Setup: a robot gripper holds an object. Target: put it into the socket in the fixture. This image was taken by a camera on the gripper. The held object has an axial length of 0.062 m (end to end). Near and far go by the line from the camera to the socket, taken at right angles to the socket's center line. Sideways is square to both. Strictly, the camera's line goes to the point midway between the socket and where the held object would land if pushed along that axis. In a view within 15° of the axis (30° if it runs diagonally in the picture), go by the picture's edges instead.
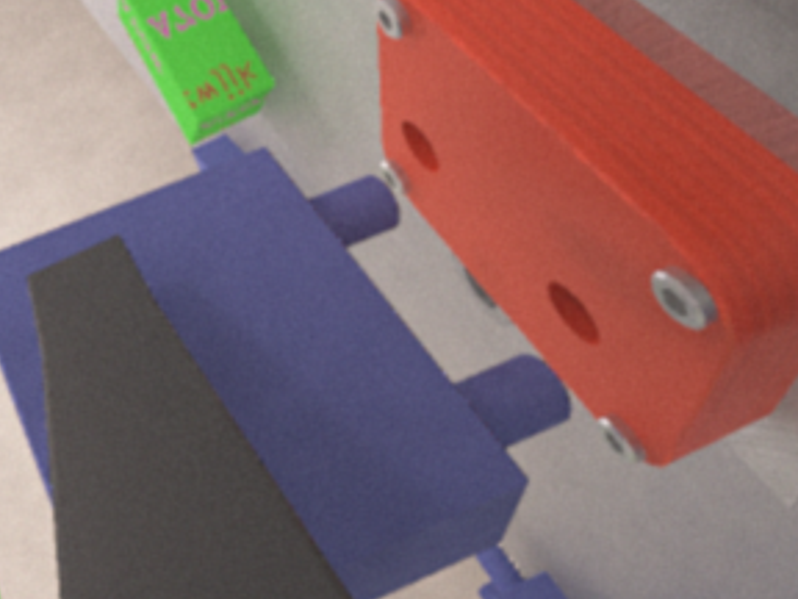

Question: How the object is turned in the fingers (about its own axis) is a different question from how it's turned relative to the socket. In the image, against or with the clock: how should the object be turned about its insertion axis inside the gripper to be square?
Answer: against the clock

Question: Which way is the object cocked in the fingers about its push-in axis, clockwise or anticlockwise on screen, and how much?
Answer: clockwise, 31°

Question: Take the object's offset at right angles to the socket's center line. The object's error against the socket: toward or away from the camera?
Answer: Toward

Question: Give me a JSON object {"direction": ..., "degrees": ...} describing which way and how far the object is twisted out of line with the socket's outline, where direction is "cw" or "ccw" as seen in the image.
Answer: {"direction": "ccw", "degrees": 2}

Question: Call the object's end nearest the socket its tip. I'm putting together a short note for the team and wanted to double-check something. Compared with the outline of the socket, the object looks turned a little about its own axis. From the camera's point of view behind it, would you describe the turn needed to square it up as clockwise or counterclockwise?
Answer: Clockwise

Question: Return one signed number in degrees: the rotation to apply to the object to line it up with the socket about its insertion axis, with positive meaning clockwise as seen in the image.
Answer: 2

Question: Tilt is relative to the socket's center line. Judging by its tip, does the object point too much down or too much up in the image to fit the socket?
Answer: down

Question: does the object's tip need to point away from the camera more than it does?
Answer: no

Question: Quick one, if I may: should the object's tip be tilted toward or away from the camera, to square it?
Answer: Toward

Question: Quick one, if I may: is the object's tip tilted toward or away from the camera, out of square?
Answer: Away

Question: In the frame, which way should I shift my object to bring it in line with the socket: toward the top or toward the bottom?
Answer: top

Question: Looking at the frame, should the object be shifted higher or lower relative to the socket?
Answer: Higher

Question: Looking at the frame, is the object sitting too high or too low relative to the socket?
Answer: Too low
